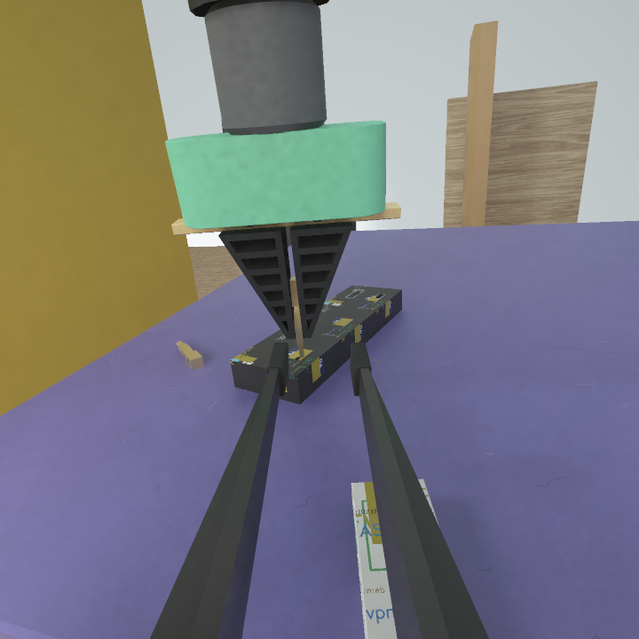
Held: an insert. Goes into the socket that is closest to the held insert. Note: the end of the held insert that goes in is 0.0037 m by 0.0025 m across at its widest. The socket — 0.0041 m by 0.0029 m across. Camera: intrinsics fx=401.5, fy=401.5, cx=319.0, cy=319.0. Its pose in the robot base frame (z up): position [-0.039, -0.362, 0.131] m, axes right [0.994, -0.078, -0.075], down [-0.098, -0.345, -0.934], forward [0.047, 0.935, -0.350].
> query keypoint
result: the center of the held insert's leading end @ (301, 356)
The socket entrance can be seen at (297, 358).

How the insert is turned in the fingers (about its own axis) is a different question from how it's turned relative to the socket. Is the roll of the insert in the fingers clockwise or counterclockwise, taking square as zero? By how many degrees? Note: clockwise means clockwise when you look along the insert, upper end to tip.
Unclear from this view: somewhere between 55 degrees clockwise and 24 degrees counterclockwise. I'd look again from closer, or from another side.
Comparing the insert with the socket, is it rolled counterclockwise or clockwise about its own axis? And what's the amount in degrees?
Hard to tell from this view: somewhere between 11 degrees clockwise and 67 degrees counterclockwise. I'd look again from closer, or from another side.
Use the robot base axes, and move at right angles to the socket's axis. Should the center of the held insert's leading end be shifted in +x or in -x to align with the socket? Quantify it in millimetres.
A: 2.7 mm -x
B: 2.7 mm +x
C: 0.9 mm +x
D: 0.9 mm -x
A
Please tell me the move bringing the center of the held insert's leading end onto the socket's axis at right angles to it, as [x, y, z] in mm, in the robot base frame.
[-2.7, 0.9, 0.0]
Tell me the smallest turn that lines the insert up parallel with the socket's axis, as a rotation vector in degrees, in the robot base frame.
[0, 0, 0]
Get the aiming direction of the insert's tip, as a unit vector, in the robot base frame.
[0.00, 0.00, -1.00]
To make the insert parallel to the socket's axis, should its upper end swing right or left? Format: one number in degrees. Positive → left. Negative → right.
0
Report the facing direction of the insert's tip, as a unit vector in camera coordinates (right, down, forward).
[0.08, 0.93, 0.35]
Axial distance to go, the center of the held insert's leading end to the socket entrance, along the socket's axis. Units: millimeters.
1.7 mm
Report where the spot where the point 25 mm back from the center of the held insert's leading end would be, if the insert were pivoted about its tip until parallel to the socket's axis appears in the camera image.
(298, 319)
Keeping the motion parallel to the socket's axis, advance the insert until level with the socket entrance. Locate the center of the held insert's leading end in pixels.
(302, 358)
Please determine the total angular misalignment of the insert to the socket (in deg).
0
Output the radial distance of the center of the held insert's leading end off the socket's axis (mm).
2.8
